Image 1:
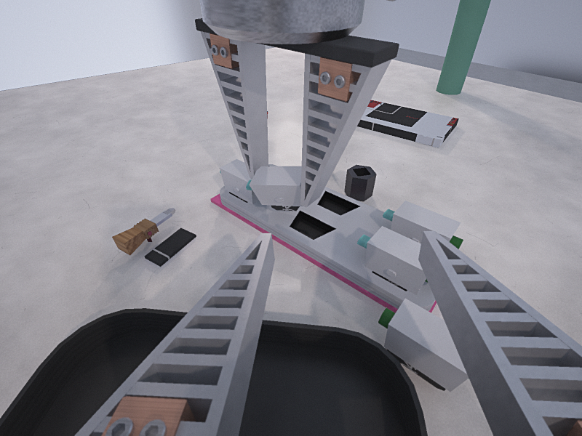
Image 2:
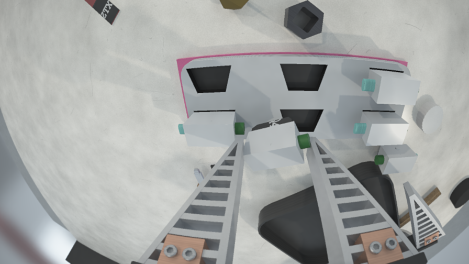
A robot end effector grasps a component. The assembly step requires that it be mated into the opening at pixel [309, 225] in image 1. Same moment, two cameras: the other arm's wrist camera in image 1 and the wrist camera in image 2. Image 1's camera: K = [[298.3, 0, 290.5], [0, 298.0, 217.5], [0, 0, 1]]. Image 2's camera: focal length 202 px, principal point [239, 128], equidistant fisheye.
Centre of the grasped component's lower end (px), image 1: [288, 203]
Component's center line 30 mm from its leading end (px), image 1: [278, 176]
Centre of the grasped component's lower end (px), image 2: [275, 127]
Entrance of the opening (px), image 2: [301, 120]
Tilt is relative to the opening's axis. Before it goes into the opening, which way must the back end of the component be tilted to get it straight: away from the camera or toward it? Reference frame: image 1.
The back end must be tilted 9° away from the camera.
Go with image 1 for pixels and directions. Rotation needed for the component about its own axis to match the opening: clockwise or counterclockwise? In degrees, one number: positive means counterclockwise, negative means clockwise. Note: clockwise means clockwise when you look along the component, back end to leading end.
-22
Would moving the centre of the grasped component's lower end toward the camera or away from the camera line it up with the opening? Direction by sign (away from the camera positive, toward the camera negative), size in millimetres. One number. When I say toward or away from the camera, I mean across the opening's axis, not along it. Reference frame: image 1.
-13.8
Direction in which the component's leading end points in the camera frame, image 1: [0.25, 0.64, 0.73]
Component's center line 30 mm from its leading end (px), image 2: [272, 159]
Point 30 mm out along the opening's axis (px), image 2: [307, 141]
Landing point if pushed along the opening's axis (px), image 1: [289, 214]
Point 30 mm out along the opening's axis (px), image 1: [310, 194]
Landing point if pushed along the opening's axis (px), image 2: [275, 120]
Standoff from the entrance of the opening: 11.0 mm
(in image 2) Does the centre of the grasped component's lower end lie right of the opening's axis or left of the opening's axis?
Left
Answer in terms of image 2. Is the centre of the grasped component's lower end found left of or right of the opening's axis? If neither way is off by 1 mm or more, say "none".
Left
